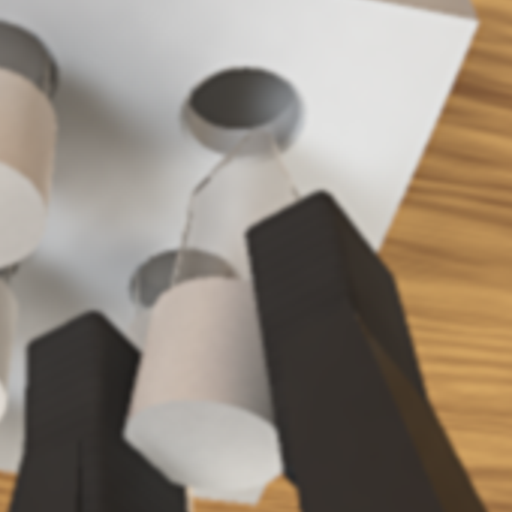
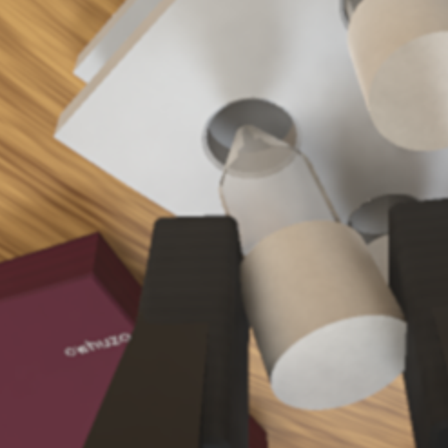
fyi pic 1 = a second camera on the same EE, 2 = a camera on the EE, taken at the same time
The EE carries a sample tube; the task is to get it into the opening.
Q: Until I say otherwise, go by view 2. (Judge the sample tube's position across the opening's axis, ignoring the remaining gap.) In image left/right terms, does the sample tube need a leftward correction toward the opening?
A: No

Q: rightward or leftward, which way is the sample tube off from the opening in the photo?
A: leftward

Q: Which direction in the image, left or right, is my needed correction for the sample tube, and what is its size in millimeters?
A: Right, 0.6 mm

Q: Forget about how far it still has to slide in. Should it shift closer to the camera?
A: No

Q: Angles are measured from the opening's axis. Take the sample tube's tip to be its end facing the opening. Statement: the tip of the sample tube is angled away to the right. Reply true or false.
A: false

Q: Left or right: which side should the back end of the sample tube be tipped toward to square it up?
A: Left
